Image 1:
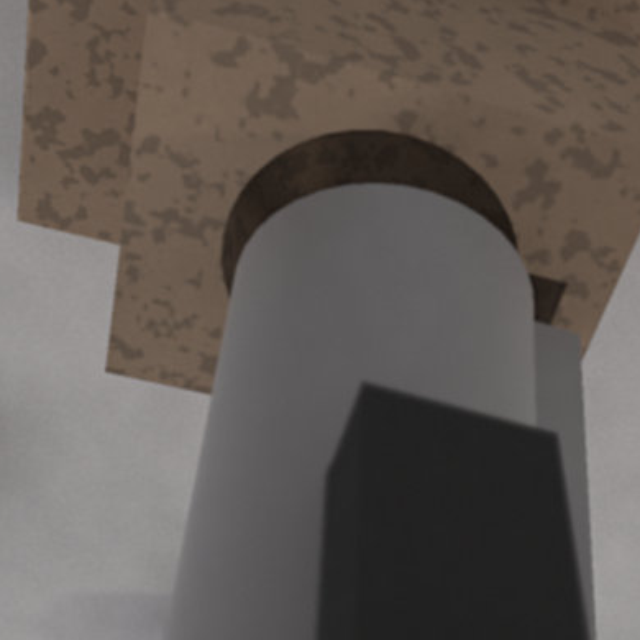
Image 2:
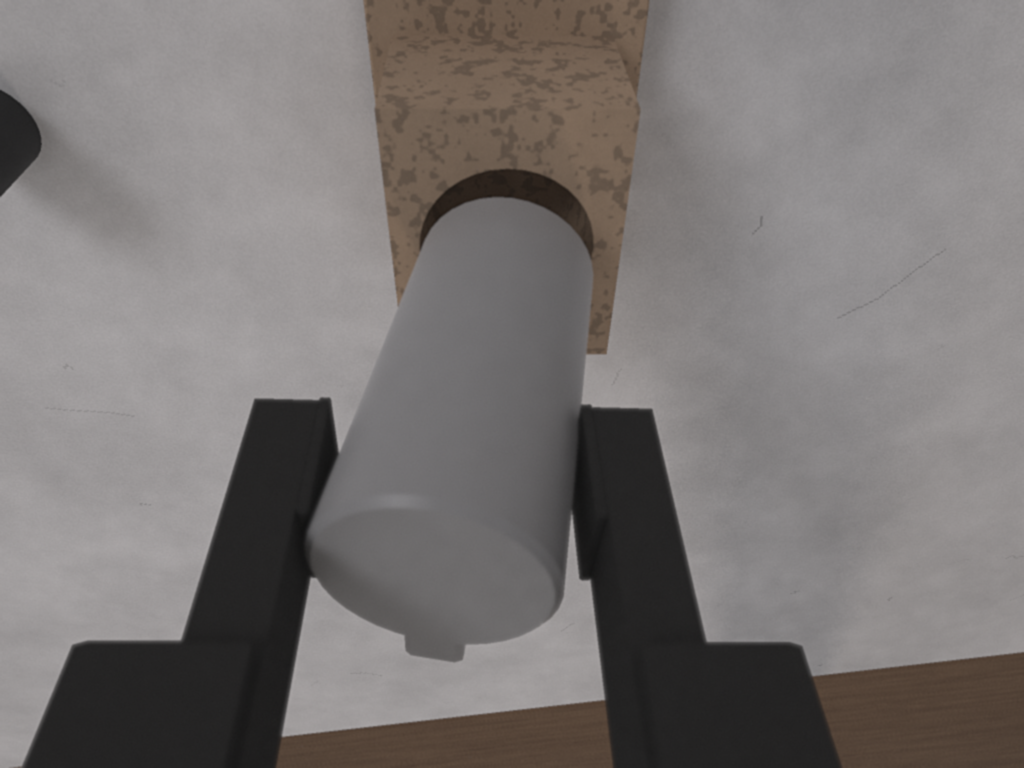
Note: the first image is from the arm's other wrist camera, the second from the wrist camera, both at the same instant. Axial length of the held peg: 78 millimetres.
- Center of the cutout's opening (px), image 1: (371, 271)
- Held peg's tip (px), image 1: (384, 302)
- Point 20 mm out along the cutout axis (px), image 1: (366, 361)
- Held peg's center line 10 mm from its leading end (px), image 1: (379, 357)
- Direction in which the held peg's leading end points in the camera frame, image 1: [0.03, -0.81, 0.59]
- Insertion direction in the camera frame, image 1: [-0.02, -0.70, 0.71]
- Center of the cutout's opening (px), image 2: (506, 249)
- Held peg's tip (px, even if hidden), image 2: (506, 272)
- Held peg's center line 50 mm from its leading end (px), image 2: (466, 441)
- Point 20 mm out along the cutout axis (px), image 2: (509, 303)
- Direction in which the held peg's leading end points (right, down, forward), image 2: [0.13, -0.69, 0.72]
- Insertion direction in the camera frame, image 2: [-0.03, -0.69, 0.72]
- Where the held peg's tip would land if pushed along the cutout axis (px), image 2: (506, 256)
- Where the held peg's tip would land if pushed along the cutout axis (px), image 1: (385, 276)
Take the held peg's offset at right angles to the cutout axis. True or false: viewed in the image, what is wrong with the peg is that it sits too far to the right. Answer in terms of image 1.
True
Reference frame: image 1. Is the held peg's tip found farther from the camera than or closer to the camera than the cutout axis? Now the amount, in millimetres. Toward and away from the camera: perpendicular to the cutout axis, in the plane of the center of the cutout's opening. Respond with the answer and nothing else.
Farther, 0.6 mm
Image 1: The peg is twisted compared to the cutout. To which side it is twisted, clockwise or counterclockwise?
Clockwise
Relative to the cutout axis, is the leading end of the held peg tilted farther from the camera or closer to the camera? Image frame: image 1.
Closer
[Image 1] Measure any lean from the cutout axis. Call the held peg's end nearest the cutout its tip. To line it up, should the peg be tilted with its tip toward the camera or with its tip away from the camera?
Tilt it 9° with its tip away from the camera.
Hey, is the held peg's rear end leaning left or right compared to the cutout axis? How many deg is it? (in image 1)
Left, 2°
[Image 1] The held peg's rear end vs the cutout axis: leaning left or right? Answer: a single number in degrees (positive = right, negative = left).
-2
